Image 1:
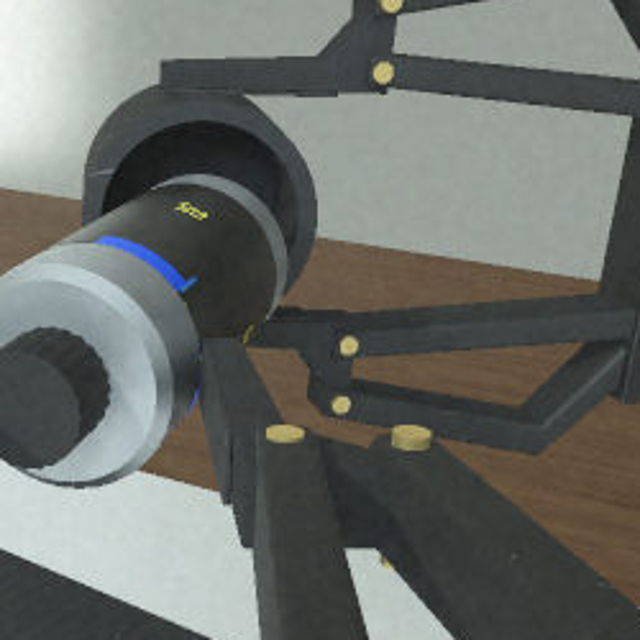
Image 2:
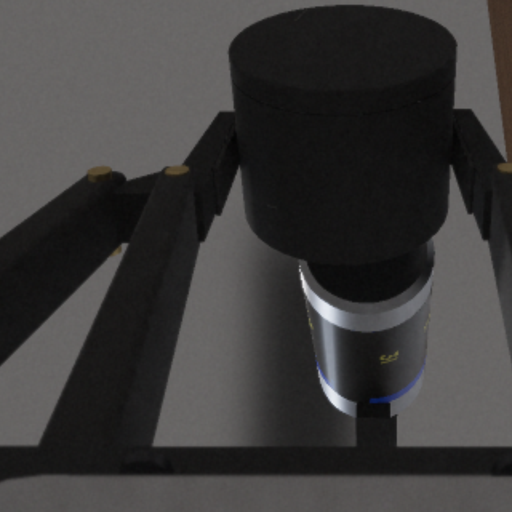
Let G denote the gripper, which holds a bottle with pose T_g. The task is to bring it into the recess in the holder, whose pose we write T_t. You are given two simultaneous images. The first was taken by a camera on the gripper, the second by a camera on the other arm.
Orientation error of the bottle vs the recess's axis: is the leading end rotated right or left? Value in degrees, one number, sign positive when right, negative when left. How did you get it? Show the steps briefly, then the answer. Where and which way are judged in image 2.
Leading end at [366, 247]
50 mm back along its center line: [369, 331]
If it were straight, that would be at [367, 383]
The difference has a component of 4.0 px right
At about 3.29 px/mm, that's 4.0 / 3.29 = 1.2 mm
Its rear end leans asin(1.2 / 50) = 1° that way, so its leading end points left
So: -1
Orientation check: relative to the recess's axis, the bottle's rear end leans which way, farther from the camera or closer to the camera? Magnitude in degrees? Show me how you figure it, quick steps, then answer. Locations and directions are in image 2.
Leading end at [366, 247]
50 mm back along its center line: [369, 331]
If it were straight, that would be at [367, 383]
The difference has a component of 44.1 px farther from the camera
At about 2.44 px/mm, that's 44.1 / 2.44 = 18.1 mm
Its rear end leans asin(18.1 / 50) = 21° that way, so its leading end points closer to the camera
So: farther, 21 degrees
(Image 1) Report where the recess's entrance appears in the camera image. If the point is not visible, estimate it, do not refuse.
[199, 220]
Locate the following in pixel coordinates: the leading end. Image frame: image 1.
[203, 259]
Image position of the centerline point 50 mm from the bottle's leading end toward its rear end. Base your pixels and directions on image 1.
[121, 328]
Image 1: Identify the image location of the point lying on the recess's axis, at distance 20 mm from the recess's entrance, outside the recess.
[207, 242]
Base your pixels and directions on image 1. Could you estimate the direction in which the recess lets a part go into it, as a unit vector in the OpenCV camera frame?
[0.01, -0.35, 0.94]
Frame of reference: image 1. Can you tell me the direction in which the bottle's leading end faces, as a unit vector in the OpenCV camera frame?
[0.37, -0.33, 0.87]
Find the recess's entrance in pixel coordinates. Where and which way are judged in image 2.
[346, 200]
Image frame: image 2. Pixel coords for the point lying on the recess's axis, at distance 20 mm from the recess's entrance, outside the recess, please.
[347, 263]
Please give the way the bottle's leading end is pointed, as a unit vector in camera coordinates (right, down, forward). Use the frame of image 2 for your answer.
[-0.05, -0.64, -0.77]
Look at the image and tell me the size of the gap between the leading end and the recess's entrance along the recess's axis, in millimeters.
14.9 mm
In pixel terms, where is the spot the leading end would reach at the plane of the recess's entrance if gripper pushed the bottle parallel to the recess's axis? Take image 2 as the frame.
[365, 200]
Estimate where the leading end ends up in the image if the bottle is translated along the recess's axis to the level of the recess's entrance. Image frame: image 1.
[198, 243]
